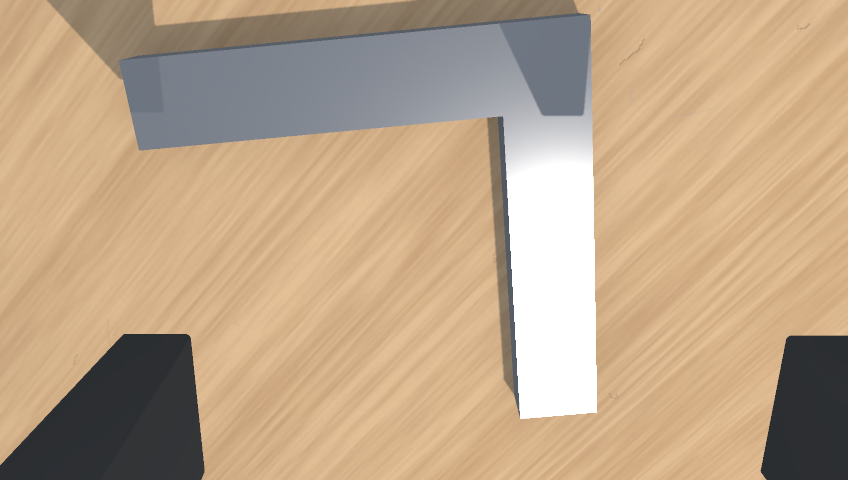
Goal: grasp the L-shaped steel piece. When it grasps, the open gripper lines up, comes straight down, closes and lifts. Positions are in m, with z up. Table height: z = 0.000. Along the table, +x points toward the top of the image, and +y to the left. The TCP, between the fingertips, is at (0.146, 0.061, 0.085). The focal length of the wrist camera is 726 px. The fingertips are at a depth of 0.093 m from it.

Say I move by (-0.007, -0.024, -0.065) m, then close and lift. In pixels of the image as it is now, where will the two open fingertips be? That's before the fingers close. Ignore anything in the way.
(397, 269) and (738, 270)

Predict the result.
The fingers miss it, and close on air.

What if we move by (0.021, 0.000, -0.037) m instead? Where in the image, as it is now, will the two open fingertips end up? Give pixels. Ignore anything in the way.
(248, 172) and (690, 175)

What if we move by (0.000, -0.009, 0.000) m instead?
(271, 406) and (844, 406)

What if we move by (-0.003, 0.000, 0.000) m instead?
(200, 425) and (769, 425)

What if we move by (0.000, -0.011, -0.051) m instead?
(329, 263) and (708, 265)
